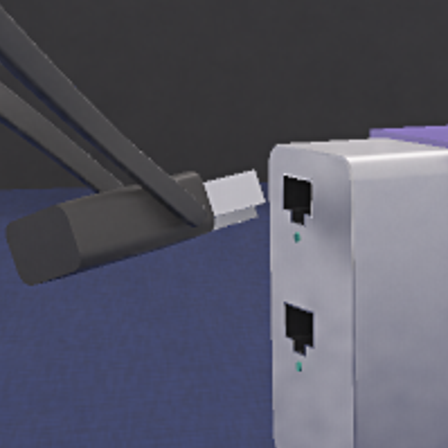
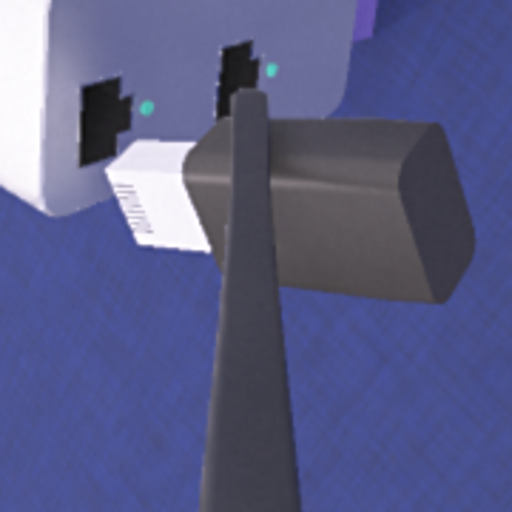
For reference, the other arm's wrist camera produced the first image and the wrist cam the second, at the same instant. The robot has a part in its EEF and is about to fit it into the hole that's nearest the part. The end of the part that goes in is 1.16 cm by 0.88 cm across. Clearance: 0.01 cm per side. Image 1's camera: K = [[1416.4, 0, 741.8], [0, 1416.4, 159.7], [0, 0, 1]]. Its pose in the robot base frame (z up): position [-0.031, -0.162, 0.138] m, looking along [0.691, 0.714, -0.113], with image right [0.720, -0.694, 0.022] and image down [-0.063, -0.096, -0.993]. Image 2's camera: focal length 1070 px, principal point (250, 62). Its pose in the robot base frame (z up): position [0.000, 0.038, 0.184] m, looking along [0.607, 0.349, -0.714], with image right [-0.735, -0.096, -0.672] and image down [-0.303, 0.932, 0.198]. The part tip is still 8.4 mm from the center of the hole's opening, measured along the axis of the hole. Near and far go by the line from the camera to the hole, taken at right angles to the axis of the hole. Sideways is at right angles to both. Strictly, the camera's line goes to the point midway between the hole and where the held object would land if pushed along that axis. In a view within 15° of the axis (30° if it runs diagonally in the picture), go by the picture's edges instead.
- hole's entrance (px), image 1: (297, 195)
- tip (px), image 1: (241, 192)
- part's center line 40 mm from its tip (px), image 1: (62, 240)
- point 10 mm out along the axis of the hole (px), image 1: (248, 199)
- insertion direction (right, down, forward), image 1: [0.72, -0.06, 0.69]
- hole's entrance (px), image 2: (99, 122)
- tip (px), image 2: (136, 192)
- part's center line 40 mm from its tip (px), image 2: (407, 211)
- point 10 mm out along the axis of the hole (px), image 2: (150, 148)
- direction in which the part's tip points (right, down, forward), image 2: [-0.79, 0.02, 0.61]
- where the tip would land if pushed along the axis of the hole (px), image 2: (94, 168)
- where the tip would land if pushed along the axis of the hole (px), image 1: (281, 189)

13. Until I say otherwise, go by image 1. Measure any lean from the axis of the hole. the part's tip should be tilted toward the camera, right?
yes

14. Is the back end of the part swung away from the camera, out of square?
No

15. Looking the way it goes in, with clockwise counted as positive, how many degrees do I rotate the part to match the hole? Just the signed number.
+17.8

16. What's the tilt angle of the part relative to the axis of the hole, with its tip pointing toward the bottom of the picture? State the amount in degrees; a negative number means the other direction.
-8.3

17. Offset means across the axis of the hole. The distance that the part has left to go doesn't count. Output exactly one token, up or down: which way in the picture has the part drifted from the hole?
up

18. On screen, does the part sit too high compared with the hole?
Yes

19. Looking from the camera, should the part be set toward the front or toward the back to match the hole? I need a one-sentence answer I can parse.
It should be set toward the front.

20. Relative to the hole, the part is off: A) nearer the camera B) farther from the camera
B

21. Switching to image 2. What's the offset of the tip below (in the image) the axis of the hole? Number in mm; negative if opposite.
5.7

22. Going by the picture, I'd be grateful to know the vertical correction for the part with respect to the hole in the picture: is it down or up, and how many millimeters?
Up, 5.7 mm

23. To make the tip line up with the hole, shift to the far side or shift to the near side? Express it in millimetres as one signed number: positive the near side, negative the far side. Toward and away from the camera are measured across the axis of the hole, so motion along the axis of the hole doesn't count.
3.6

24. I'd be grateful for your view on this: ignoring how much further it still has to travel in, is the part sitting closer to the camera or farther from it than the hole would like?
farther

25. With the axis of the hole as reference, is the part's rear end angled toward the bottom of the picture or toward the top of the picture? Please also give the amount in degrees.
up, 18.1°

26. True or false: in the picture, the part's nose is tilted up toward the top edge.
False
